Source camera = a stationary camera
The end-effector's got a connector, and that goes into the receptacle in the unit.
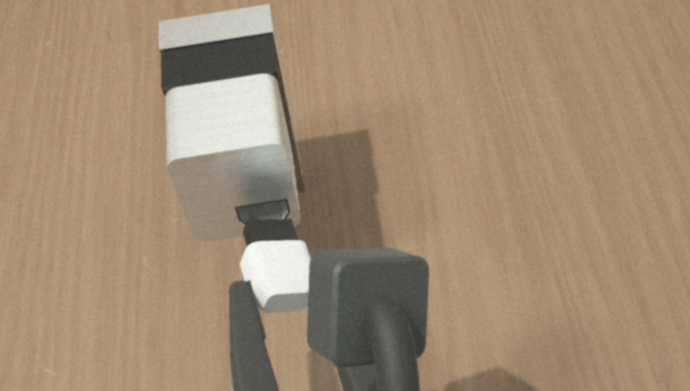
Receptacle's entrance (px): [263, 213]
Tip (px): [265, 228]
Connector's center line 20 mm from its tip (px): [276, 264]
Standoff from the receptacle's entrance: 8.5 mm
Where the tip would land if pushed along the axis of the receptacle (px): [263, 213]

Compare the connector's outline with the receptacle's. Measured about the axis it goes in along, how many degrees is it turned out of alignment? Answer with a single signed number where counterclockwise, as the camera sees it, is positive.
-25 degrees

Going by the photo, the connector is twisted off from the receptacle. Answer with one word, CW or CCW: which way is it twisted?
CW

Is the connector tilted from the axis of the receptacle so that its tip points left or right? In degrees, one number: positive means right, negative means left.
-9

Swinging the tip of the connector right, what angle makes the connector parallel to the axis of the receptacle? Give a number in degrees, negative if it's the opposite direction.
9

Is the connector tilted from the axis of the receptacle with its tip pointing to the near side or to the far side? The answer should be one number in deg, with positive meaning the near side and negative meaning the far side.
0
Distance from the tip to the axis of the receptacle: 0.0 mm
